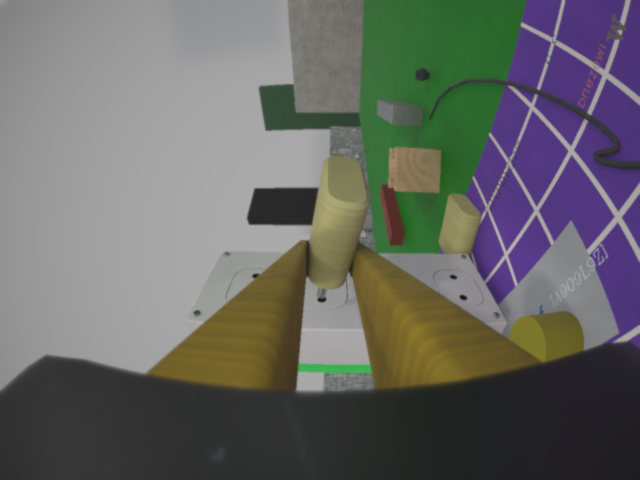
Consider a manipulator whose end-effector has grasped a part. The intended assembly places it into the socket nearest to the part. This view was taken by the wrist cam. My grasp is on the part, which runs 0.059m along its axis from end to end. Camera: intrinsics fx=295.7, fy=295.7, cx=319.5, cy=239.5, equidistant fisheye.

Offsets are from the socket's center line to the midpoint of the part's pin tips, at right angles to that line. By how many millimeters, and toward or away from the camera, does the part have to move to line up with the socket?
12.4 mm away from the camera.

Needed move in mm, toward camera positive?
-12.4 mm

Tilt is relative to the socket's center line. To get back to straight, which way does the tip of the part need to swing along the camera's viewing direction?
Toward the camera

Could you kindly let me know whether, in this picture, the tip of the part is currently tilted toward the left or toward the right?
The tip is tilted toward the left.

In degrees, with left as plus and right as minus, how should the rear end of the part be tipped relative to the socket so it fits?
+9.4°

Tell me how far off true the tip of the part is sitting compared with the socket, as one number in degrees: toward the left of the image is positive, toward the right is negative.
9.4°
